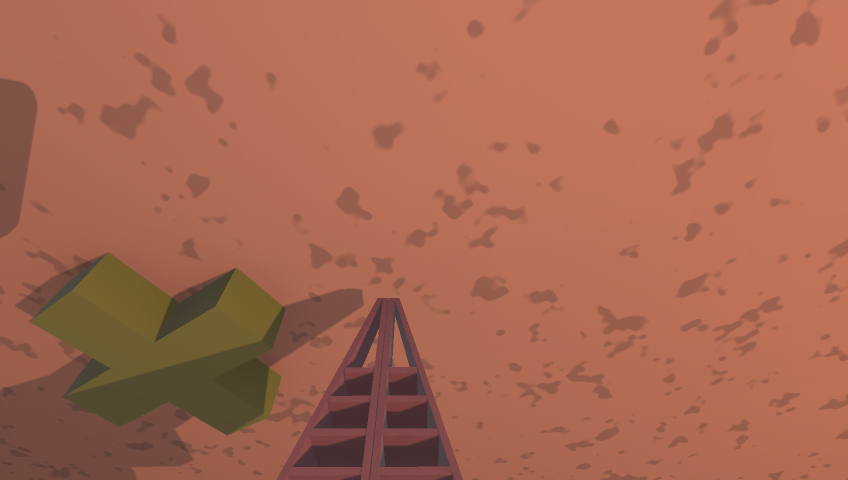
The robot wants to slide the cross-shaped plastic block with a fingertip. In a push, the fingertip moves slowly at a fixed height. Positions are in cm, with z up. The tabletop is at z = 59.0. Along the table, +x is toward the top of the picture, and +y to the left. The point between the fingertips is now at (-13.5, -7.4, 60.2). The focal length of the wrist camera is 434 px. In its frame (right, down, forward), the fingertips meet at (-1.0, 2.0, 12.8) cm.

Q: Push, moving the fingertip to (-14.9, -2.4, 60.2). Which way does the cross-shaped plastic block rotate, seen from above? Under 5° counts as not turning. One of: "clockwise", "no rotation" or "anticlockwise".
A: no rotation

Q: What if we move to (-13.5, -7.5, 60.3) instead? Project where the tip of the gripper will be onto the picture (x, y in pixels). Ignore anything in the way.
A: (391, 311)
